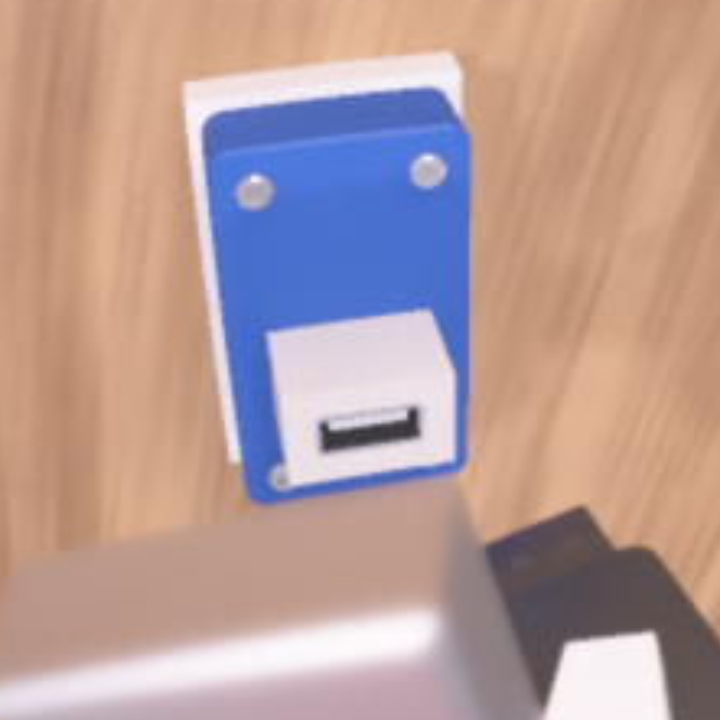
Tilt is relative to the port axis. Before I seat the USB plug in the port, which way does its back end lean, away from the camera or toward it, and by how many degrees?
Toward the camera, by 10 degrees.
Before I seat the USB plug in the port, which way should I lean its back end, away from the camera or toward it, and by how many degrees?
Away from the camera, by 10 degrees.
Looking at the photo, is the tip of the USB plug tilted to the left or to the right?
To the left.
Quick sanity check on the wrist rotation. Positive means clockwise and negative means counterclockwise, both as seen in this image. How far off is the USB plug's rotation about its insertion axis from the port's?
-15°
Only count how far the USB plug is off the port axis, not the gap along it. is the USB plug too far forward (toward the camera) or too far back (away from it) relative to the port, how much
too far forward, 4.4 mm
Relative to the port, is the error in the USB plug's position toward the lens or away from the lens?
Toward the lens
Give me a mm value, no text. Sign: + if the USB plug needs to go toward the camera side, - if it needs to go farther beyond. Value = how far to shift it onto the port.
-4.4
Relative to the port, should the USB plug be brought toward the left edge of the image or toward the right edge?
It should be brought toward the left edge.
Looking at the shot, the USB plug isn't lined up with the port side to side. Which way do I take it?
Left
